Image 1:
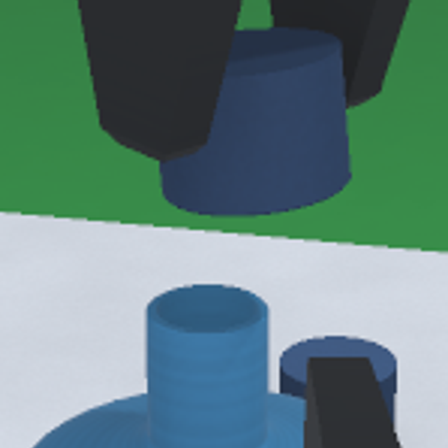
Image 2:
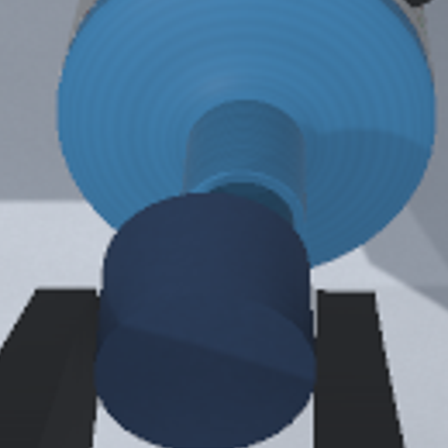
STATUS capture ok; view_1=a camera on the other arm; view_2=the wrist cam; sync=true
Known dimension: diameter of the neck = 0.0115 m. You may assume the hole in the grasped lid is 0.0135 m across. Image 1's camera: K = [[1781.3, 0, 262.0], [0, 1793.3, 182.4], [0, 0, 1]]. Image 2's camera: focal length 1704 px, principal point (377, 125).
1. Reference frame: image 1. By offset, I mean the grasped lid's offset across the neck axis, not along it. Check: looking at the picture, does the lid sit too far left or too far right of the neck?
Too far right
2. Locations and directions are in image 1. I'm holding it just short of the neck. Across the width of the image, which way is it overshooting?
To the right.
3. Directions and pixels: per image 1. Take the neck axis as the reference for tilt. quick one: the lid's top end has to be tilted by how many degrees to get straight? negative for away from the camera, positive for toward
+2°
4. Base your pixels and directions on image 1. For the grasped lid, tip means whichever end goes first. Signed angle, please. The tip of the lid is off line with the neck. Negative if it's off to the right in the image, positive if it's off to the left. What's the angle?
-5°
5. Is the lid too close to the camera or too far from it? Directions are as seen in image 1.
Too close
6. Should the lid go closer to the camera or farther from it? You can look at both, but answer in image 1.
Farther
